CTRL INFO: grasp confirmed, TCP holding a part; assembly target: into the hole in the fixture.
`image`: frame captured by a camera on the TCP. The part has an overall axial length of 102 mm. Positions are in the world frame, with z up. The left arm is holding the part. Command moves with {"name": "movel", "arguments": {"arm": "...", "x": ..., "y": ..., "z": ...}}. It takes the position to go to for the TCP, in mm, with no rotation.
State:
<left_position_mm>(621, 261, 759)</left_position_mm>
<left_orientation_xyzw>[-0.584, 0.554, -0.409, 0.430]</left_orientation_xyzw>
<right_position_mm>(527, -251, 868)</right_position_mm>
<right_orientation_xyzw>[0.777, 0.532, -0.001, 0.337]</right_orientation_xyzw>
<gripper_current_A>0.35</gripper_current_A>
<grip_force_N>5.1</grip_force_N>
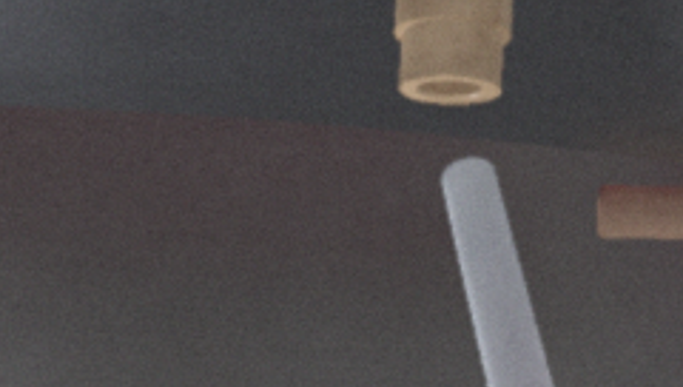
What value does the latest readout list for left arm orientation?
[-0.584, 0.554, -0.409, 0.430]
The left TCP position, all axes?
(621, 261, 759)
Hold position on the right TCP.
{"name": "movel", "arguments": {"arm": "right", "x": 527, "y": -251, "z": 868}}
